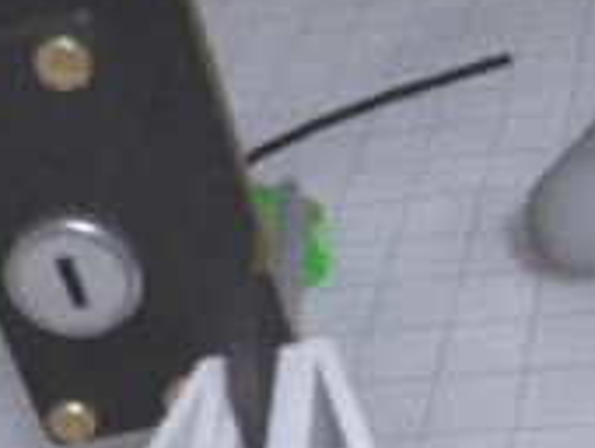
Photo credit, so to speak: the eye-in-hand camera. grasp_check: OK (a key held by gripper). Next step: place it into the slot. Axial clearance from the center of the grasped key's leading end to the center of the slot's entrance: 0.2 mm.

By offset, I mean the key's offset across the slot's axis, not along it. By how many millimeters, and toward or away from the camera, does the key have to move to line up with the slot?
19.8 mm away from the camera.
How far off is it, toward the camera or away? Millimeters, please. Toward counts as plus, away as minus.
+19.8 mm
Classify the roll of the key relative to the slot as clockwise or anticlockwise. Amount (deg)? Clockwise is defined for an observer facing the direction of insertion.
0 degrees
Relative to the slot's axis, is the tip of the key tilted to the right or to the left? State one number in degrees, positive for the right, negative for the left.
1
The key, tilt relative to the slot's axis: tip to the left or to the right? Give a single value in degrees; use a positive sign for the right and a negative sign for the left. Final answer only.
1
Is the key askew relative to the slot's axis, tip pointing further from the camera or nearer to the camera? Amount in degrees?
Further, 2 degrees
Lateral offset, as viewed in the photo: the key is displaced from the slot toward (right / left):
Right
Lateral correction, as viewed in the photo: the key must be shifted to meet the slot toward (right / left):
Left
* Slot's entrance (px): (72, 282)
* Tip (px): (295, 196)
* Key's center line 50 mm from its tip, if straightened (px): (272, 443)
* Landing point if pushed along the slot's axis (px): (295, 196)
